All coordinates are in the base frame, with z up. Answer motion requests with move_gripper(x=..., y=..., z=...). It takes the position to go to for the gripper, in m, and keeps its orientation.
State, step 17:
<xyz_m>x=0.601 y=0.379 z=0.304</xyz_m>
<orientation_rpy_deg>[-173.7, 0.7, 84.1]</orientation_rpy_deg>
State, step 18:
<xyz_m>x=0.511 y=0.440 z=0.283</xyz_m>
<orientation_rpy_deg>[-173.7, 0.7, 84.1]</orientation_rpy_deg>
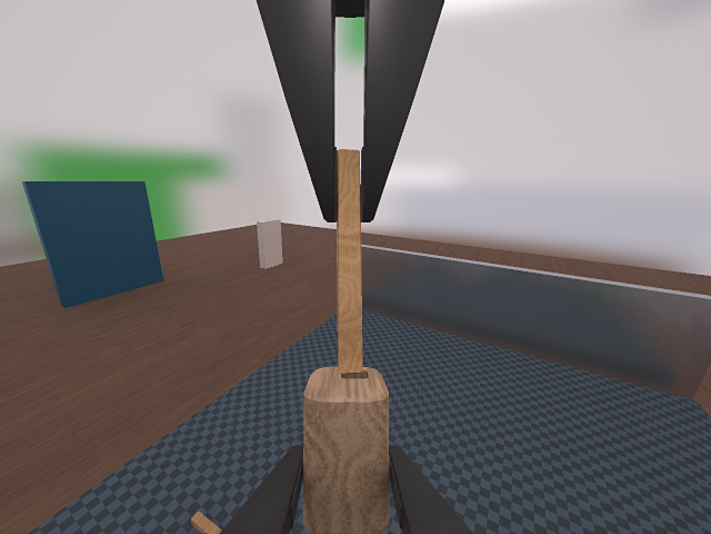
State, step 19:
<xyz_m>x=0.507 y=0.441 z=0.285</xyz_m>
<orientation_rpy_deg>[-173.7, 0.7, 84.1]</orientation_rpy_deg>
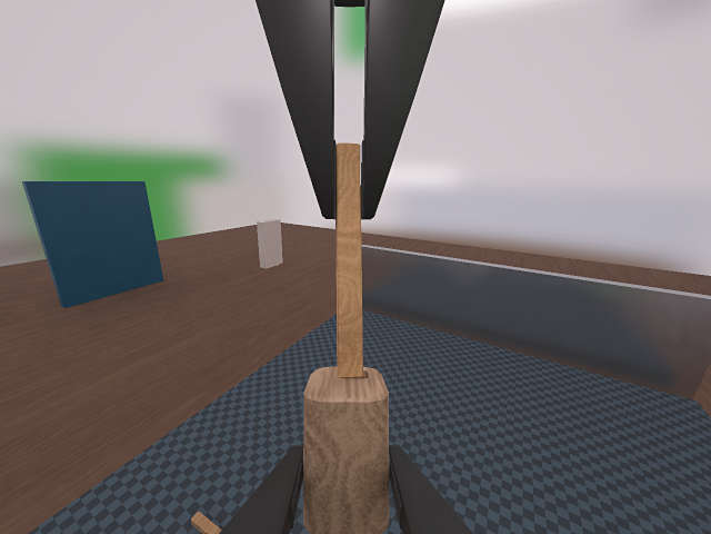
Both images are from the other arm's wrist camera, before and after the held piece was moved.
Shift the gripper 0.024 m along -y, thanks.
move_gripper(x=0.507, y=0.417, z=0.285)
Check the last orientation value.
[-173.7, 0.7, 84.1]
